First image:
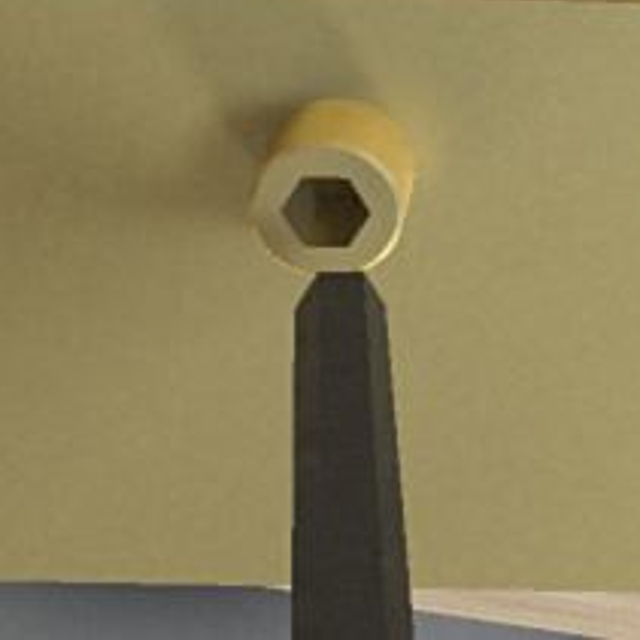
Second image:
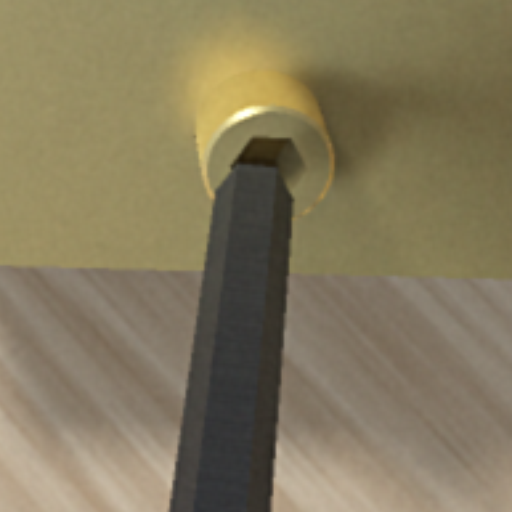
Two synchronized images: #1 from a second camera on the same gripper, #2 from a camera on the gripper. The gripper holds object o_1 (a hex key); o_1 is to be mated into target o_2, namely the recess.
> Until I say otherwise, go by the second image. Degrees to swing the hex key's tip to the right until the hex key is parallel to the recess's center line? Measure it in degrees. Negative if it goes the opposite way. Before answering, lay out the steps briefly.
Tip at (254, 192)
30 mm back along its center line: (227, 440)
If it were straight, that would be at (303, 412)
The difference has a component of 80.3 px to the left
At about 15.36 px/mm, that's 80.3 / 15.36 = 5.2 mm
Its back end leans asin(5.2 / 30) = 10° that way, so its tip points to the right
=> -10
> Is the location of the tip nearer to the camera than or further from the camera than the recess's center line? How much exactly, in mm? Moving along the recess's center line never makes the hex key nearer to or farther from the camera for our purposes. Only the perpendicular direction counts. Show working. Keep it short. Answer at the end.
The second image: tip at (254, 192), recess at (268, 168)
The first image: tip at (340, 305), recess at (325, 212)
Let g be the gap along the axis, d the offset away from the second image's camera, and s the offset to the right in the second image
s ≈ -1.6 mm
In the second image it looks 1.6 mm out along the axis: 0.47 g + 0.88 d + 0.01 s = 1.6
In the first image it looks 5.9 mm out along the axis: 0.48 g - 0.74 d + 0.46 s = 5.9
Solving: g = 9.1 mm, d = -3.0 mm
=> Nearer, 3.0 mm
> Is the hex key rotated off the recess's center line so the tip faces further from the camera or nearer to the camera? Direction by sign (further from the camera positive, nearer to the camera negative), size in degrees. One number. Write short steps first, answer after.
If it were straight, the hex key would be seen about 29° from end-on
It's seen about 32° from end-on
Its back end leans 32 - 29 = 3° further from the camera, so its tip points nearer to the camera
=> -3
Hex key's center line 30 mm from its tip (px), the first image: (348, 534)
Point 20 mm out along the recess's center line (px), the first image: (279, 357)
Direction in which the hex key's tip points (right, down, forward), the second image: [0.12, -0.37, 0.92]
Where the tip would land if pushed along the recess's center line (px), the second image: (243, 141)
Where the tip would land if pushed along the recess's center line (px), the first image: (357, 242)
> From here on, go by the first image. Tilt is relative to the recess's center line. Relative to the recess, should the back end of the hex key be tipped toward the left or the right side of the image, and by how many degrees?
Toward the left side, 7 degrees
